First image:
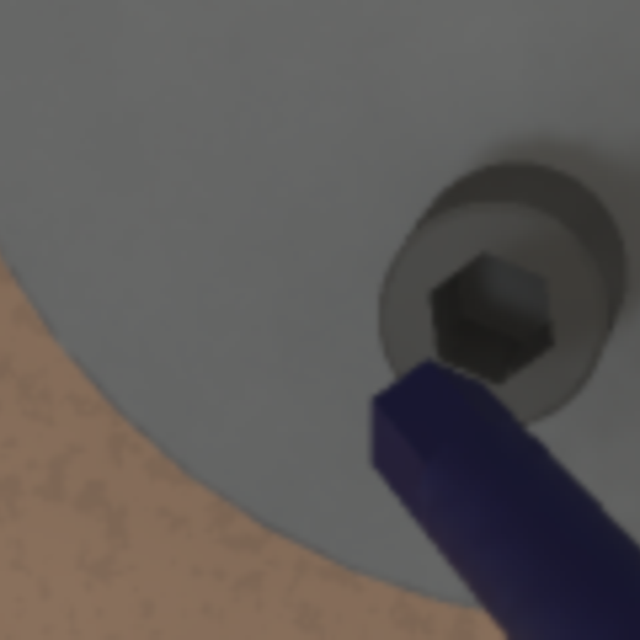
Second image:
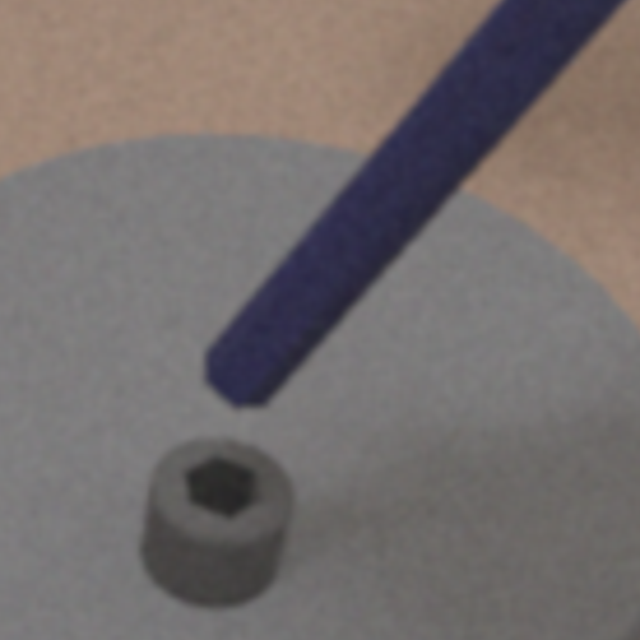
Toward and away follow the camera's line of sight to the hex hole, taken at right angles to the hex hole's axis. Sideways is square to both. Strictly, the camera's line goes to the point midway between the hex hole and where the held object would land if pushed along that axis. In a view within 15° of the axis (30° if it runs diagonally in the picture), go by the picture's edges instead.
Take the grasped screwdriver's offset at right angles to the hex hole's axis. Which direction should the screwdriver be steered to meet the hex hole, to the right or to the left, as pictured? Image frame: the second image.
It should be steered to the right.
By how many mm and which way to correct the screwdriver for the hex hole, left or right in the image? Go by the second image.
1 mm right
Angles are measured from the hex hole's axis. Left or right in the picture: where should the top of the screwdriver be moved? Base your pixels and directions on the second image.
Left
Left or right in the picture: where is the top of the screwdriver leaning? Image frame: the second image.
Right
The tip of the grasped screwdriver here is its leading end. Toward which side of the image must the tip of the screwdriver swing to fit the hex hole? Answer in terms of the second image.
Right
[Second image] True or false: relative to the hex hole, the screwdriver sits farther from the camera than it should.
False
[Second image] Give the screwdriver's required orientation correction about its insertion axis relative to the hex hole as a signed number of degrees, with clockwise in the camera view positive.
-7°
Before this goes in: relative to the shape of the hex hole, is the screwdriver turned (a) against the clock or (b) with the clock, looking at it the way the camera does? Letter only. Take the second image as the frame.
b
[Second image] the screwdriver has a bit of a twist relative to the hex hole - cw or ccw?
cw
